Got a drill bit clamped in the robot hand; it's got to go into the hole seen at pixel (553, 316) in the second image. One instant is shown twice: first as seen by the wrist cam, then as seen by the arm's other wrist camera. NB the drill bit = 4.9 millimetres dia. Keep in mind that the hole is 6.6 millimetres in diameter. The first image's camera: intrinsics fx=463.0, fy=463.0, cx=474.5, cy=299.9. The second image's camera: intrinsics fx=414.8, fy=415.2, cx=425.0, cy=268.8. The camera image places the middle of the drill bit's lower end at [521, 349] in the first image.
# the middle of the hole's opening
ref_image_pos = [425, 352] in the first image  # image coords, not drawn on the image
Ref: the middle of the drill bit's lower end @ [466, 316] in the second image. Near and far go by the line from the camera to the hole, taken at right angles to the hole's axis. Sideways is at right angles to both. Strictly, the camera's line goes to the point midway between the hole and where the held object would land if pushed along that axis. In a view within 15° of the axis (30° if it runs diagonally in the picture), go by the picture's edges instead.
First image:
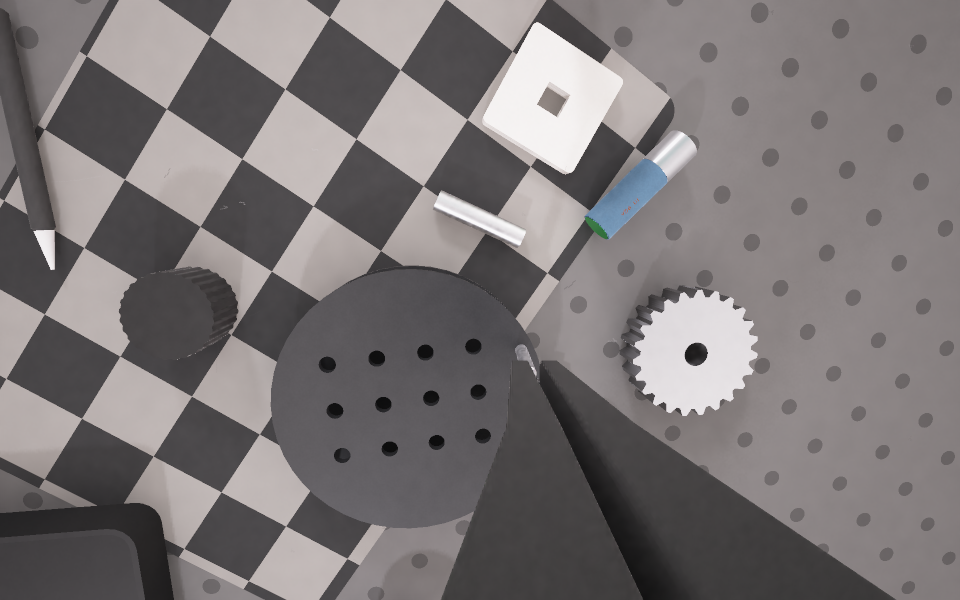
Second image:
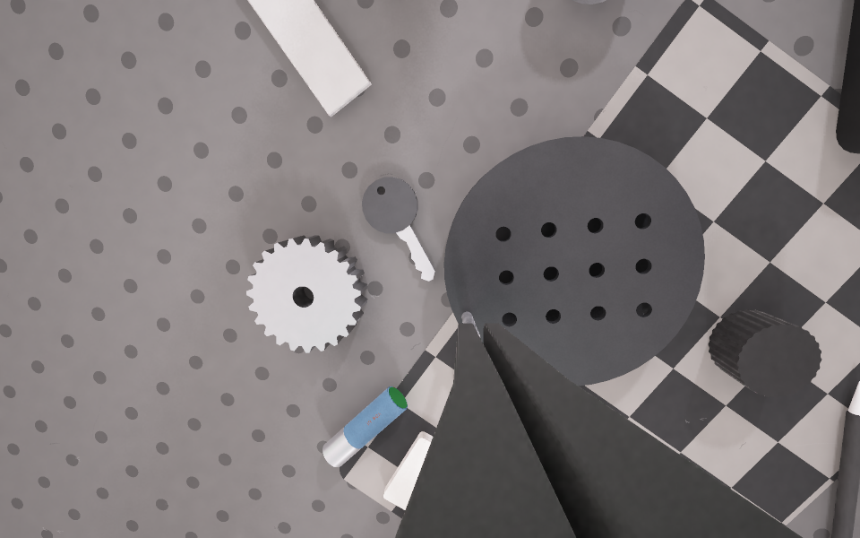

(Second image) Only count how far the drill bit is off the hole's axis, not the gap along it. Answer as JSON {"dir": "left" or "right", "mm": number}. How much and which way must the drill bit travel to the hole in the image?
{"dir": "right", "mm": 36}

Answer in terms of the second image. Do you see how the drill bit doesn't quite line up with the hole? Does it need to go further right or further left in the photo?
It needs to go further right.

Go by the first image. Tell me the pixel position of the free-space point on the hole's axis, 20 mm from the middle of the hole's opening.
[424, 367]

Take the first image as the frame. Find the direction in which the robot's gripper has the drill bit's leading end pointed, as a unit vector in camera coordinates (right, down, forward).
[0.00, -0.17, 0.98]

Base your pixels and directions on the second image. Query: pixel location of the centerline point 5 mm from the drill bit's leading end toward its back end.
[467, 319]

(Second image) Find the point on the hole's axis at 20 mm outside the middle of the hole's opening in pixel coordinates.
[564, 331]

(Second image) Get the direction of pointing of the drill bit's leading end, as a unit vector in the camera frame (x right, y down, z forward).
[0.00, -0.17, 0.98]

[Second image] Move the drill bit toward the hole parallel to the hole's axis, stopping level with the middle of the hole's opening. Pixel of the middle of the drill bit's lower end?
[466, 315]

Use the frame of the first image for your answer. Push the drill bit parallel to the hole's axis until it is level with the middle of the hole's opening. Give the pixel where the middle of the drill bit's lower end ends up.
[520, 348]

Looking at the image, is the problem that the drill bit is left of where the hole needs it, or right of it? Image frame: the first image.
It's right of it.

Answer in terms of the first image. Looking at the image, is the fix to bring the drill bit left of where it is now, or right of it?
The fix is to bring it left.
